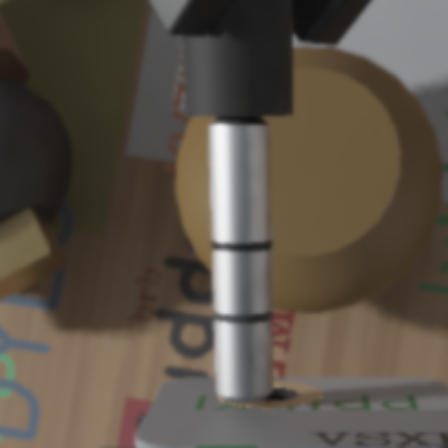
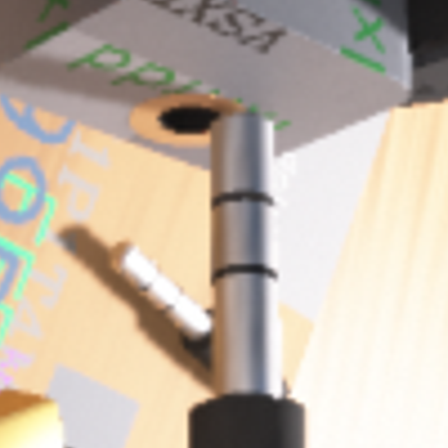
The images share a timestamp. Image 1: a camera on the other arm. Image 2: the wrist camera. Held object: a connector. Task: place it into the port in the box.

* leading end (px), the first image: (244, 398)
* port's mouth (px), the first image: (270, 394)
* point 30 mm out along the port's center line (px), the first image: (267, 122)
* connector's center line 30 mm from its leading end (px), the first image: (239, 115)
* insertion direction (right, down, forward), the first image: [0.00, 0.95, 0.31]
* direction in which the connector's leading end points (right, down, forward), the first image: [0.00, 0.95, 0.31]
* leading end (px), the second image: (241, 119)
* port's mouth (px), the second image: (190, 120)
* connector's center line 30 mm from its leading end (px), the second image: (247, 410)
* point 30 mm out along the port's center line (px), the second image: (193, 408)
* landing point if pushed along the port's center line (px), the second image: (241, 113)
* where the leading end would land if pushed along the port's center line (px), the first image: (244, 404)

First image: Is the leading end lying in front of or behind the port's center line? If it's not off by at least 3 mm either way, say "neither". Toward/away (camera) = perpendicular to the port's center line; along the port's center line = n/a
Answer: in front

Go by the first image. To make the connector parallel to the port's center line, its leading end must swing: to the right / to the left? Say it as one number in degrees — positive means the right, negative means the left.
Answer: 0.0

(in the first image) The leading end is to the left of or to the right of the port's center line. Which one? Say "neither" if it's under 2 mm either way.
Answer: left

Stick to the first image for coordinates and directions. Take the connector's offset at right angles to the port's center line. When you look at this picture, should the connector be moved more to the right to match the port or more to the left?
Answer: right

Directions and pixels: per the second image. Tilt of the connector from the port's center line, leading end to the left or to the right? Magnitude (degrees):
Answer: 0.0 degrees
